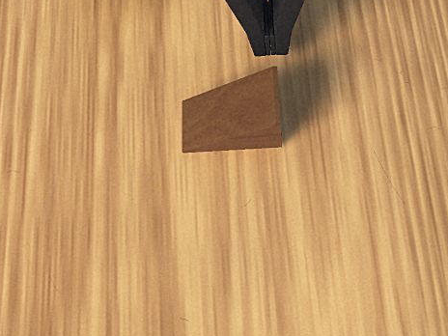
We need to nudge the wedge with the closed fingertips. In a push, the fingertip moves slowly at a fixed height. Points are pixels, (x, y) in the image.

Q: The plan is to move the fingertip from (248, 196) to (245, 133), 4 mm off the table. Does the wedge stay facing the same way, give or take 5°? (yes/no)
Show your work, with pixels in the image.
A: In the image, it goes mostly up.
The center of mass is at (243, 115). Projected to the push's height, it's at (245, 121).
The push's line passes through the center of mass.
Pushing up, through the center of mass, slides it with almost no turn.
Answer: yes
